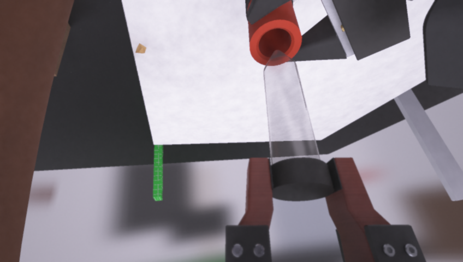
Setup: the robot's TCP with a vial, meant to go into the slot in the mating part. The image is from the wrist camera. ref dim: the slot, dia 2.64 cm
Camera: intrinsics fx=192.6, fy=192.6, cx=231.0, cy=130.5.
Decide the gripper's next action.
Tilt the vial's tail end 4° farther from the camera, pivoting on its tip. Move the vial 0.5 mm left and 6.3 mm closer to the camera. Then push it straight in.
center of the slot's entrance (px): (275, 45)
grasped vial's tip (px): (277, 53)
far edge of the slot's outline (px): (277, 58)
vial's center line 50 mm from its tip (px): (284, 96)
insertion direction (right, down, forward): [0.01, -0.86, 0.52]
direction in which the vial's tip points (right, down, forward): [0.03, -0.82, 0.57]
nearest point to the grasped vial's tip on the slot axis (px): (275, 47)
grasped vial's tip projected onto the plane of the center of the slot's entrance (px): (276, 51)
